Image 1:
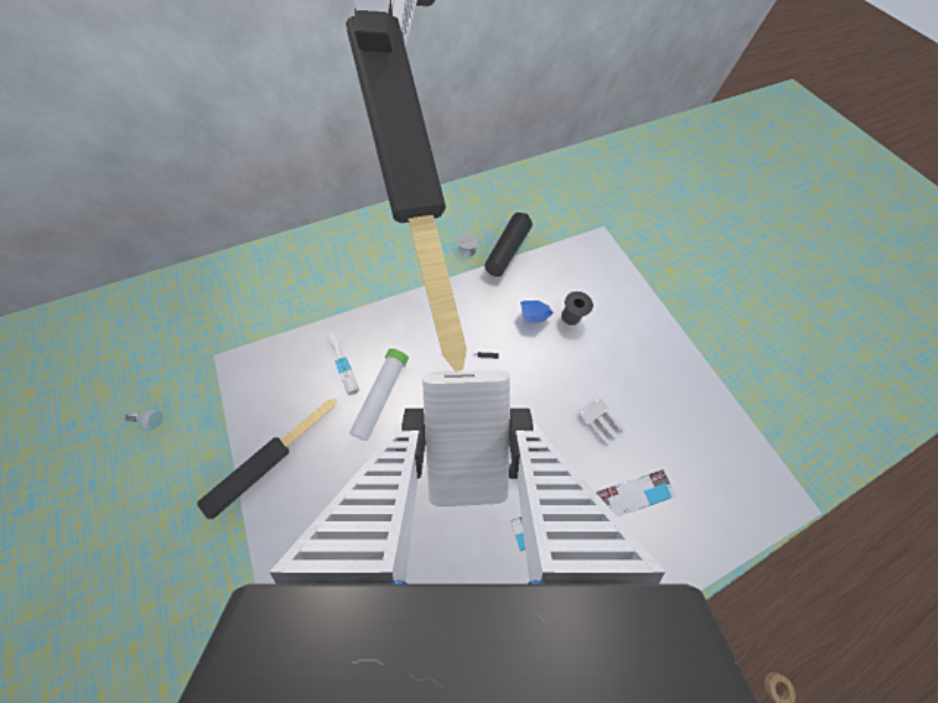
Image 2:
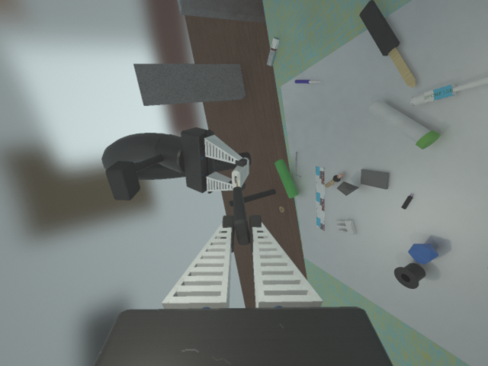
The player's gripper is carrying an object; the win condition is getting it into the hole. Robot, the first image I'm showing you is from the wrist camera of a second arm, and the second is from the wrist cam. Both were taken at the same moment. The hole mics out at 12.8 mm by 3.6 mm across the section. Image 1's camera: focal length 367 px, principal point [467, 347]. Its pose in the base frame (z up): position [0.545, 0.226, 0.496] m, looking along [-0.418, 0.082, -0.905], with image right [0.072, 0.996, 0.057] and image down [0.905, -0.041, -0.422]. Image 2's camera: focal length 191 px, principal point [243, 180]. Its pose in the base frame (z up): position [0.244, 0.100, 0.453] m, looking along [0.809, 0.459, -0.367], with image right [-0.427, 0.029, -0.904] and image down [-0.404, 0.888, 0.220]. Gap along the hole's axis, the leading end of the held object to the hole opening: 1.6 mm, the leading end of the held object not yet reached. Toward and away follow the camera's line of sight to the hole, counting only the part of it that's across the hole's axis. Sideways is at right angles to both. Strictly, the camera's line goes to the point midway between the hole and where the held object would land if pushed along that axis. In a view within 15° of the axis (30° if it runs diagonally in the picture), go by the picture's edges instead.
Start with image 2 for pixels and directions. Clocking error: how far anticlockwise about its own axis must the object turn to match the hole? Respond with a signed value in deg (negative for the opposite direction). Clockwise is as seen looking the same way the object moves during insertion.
-12.0
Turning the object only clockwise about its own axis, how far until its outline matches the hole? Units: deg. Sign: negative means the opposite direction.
12.0
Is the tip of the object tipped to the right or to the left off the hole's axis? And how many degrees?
9.7° left
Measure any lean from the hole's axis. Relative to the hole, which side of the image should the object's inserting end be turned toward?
Right
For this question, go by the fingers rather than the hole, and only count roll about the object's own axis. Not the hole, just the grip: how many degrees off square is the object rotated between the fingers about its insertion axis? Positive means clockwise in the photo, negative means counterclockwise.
-10.6°
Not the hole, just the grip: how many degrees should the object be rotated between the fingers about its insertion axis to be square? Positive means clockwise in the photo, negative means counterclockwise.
10.6°
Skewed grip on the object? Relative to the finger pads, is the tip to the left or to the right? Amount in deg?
3.0° left
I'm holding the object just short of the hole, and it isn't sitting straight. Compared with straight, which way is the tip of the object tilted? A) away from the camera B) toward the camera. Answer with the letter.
A
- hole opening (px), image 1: [459, 376]
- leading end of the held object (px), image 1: [459, 370]
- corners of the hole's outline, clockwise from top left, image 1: [443, 375], [474, 374], [475, 377], [443, 378]
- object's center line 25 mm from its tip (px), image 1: [444, 312]
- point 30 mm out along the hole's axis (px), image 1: [457, 303]
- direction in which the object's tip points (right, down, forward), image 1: [0.24, 0.97, -0.04]
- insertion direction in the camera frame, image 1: [0.02, 0.96, 0.27]
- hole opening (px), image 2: [235, 179]
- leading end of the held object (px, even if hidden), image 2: [236, 180]
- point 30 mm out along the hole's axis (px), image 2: [229, 188]
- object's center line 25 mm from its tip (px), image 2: [237, 184]
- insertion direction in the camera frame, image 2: [0.27, -0.45, 0.85]
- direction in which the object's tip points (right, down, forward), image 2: [-0.06, -0.27, 0.96]
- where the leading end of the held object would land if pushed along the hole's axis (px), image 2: [236, 179]
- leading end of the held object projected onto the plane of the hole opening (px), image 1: [459, 374]
